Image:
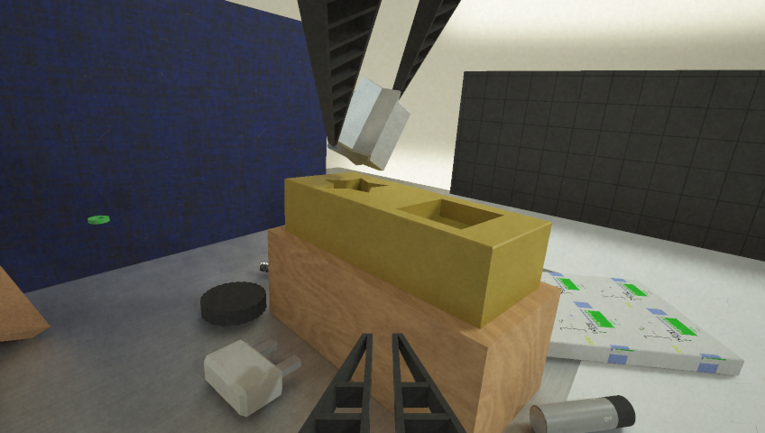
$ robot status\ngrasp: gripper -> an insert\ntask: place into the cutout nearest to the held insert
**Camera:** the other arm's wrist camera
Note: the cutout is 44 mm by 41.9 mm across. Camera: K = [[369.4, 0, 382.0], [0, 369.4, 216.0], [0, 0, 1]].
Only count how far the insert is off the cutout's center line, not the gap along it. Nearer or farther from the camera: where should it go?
nearer
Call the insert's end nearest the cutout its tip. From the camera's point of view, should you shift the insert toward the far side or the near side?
The near side
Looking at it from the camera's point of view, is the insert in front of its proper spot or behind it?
behind
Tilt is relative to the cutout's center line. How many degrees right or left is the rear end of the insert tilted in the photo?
22.9° right.
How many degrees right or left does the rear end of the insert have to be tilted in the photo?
22.9° left.
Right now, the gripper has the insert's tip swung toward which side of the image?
Left
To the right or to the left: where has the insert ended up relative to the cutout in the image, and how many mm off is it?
To the left, 1 mm
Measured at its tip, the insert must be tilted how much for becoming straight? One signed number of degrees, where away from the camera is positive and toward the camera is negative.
+22.8°
